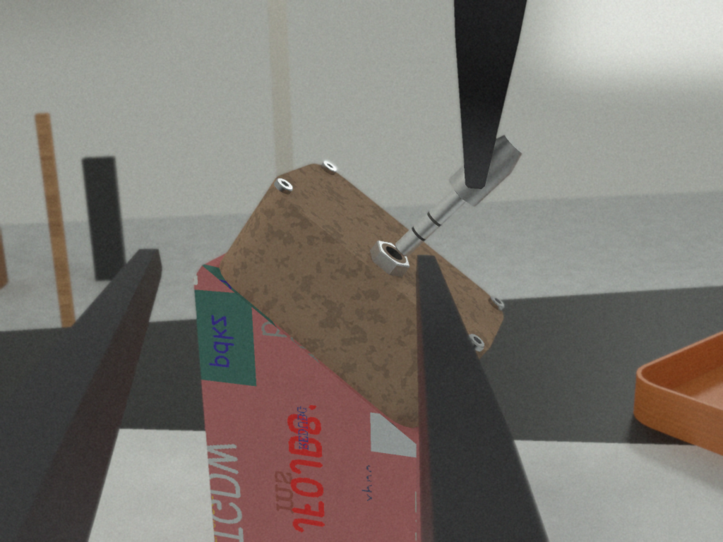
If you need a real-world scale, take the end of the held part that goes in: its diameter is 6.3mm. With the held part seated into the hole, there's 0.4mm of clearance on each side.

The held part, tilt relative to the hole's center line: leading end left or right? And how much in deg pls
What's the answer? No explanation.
8 degrees left

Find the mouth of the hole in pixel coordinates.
(394, 253)

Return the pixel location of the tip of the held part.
(400, 251)

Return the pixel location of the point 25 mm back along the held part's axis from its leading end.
(451, 202)

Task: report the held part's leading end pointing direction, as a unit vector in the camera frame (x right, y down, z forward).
[-0.67, 0.64, 0.37]

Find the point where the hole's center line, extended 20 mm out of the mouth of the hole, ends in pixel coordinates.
(427, 209)

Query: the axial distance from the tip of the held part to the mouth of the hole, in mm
3.0

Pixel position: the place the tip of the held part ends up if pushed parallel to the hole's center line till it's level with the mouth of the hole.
(395, 257)

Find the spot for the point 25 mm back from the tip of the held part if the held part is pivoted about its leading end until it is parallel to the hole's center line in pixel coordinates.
(443, 195)
